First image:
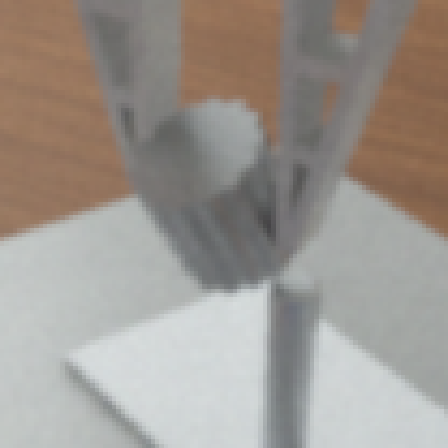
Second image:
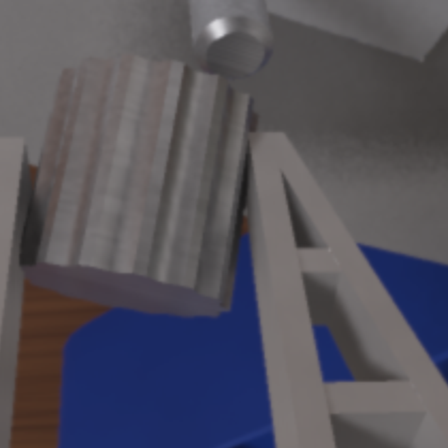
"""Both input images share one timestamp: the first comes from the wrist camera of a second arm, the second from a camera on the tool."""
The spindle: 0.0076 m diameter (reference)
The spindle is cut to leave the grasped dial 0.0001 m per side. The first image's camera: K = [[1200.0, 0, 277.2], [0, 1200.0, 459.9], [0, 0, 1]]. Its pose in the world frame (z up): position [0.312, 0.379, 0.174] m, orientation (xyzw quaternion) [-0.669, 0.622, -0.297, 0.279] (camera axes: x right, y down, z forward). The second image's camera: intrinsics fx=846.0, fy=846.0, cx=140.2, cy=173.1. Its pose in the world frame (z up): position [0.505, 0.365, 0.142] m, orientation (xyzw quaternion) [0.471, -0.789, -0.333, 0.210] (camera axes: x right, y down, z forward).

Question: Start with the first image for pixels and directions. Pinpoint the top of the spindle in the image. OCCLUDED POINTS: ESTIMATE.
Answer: [295, 279]
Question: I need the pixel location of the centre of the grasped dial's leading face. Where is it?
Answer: [245, 241]
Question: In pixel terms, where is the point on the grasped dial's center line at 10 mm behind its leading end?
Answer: [218, 193]
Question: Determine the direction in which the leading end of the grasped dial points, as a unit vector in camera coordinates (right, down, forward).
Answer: [0.34, 0.49, 0.80]
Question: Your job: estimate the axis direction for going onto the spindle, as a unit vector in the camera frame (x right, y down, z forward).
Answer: [-0.05, 0.74, 0.67]
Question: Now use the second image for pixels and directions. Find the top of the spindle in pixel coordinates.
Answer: [234, 55]
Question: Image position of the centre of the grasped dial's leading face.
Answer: [156, 102]
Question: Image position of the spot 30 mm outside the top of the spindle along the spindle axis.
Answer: [275, 324]
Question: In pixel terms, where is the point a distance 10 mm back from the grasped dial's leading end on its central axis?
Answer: [137, 205]
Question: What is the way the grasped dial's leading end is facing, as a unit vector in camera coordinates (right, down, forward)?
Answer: [0.18, -0.94, 0.30]
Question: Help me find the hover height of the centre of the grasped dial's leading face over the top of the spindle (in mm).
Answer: 4.5
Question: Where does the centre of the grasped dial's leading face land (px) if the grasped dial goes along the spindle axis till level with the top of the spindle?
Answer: [155, 70]
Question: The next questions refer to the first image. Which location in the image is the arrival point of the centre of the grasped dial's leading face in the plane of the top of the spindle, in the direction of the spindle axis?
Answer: [244, 268]
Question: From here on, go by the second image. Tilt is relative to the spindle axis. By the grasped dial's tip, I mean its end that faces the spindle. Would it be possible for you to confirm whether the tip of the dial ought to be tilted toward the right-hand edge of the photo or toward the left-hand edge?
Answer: It ought to be tilted toward the left-hand edge.
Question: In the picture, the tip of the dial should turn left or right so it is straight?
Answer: left
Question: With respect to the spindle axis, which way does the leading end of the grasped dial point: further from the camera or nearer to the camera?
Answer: Nearer
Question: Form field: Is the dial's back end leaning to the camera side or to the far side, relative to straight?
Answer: The back end leans 25° to the far side.
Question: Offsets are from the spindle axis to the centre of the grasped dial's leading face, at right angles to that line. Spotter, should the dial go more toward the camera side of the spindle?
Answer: Yes
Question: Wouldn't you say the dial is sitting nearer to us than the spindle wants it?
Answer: No
